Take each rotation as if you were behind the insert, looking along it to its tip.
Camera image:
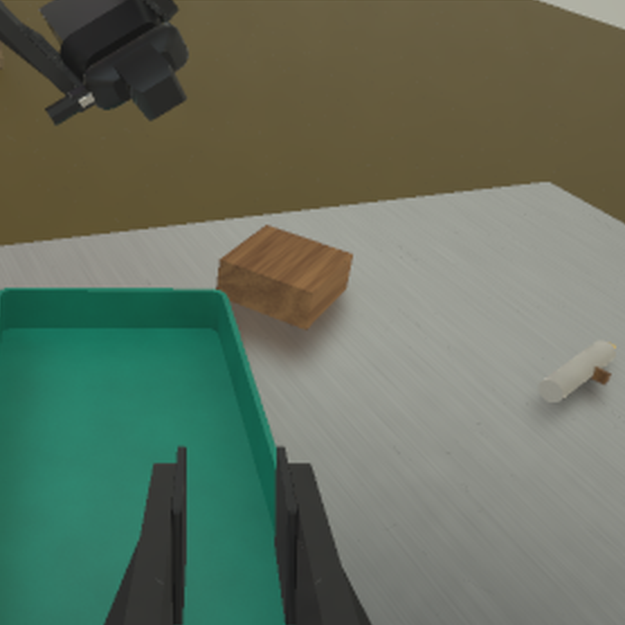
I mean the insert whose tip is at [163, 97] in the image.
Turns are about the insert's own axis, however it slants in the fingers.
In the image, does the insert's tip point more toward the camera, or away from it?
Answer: toward

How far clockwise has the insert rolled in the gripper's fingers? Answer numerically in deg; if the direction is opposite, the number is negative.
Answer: -15
